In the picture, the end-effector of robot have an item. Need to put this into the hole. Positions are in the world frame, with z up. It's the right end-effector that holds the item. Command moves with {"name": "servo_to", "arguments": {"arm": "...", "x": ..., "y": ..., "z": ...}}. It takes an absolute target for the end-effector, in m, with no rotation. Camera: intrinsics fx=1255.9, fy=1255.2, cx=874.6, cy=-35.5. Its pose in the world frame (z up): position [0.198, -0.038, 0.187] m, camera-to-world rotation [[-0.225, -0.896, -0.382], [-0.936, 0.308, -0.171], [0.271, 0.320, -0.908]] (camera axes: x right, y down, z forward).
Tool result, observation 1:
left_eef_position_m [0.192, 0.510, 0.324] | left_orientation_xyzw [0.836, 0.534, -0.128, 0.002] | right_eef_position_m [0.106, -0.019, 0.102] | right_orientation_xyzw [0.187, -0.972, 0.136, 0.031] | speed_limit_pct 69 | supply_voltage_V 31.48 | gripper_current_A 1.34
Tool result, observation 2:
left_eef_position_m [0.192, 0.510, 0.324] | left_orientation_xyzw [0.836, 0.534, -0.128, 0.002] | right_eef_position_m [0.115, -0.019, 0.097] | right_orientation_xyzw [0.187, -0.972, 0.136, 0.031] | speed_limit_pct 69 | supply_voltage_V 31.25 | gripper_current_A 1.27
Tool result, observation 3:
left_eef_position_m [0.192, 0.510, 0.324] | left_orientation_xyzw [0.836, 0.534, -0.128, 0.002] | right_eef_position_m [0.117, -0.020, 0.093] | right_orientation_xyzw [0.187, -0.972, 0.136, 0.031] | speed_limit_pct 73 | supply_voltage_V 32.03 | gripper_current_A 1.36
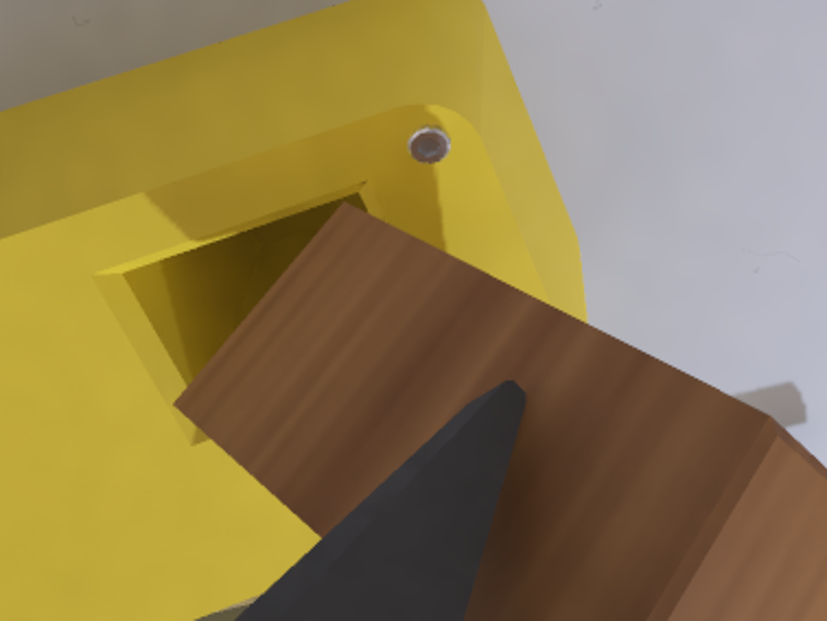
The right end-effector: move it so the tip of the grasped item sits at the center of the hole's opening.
{"name": "servo_to", "arguments": {"arm": "right", "x": 0.117, "y": -0.013, "z": 0.084}}
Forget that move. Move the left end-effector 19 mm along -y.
{"name": "servo_to", "arguments": {"arm": "left", "x": 0.192, "y": 0.491, "z": 0.324}}
